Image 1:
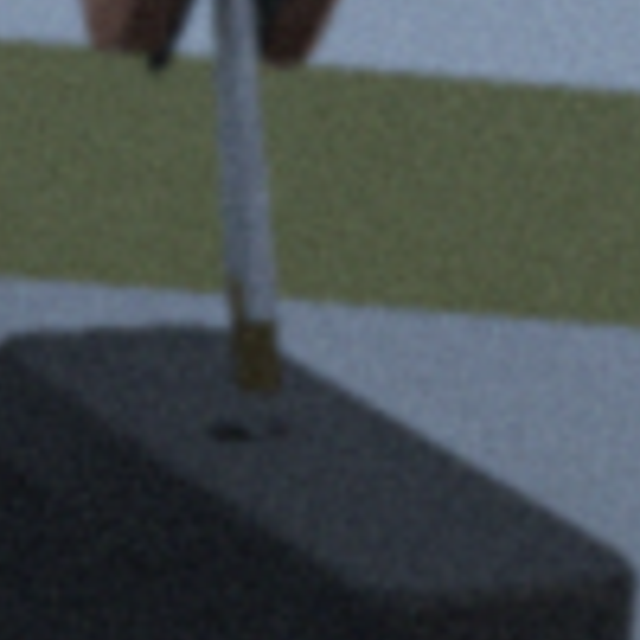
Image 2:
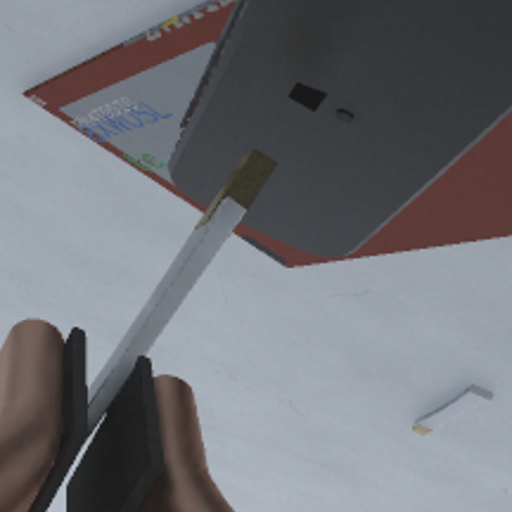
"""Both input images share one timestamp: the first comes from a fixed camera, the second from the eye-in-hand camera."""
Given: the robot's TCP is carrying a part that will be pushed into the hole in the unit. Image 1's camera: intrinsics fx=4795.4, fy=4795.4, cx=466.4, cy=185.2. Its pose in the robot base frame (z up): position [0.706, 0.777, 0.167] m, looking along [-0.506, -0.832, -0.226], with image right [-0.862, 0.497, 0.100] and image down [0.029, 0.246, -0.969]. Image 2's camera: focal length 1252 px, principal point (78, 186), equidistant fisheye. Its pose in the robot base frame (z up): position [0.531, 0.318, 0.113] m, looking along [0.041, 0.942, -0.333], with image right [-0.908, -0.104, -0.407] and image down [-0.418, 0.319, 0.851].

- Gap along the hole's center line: 0.006 m
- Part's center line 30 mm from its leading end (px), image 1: (233, 40)
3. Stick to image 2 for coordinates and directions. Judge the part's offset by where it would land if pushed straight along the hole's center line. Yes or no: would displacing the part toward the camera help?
Yes
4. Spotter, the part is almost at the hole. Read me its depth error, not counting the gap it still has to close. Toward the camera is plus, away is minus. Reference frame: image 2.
-6 mm
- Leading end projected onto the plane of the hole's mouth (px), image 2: (279, 112)
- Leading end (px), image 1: (257, 386)
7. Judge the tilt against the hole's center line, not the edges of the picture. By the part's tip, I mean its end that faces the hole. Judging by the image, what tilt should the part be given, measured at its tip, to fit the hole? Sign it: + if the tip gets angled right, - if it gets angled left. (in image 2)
-10°
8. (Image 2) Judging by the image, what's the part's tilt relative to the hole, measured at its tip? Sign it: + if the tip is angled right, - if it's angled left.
10°
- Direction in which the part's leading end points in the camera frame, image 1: [0.05, 0.95, 0.31]
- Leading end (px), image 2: (259, 159)
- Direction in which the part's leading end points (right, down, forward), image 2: [0.56, -0.77, 0.32]
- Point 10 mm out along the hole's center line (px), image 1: (242, 320)
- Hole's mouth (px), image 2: (306, 96)
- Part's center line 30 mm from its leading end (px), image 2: (105, 388)
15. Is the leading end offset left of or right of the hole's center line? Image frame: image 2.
Left
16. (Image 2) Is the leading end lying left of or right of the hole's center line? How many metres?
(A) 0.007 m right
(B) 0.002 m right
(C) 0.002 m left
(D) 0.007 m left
C
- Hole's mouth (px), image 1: (232, 434)
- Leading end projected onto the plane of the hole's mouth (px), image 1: (250, 456)
